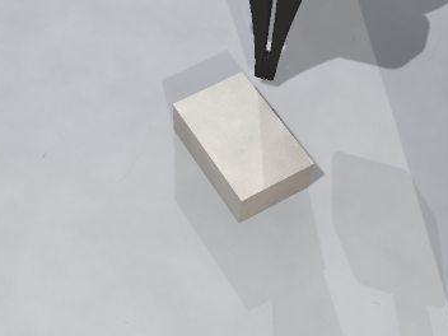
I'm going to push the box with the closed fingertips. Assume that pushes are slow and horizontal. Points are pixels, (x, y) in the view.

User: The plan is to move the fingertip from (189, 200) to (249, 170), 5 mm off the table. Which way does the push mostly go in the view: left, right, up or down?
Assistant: right

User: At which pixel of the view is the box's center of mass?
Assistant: (240, 146)

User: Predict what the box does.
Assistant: It slides, and turns counterclockwise by about 30° (seen from above).
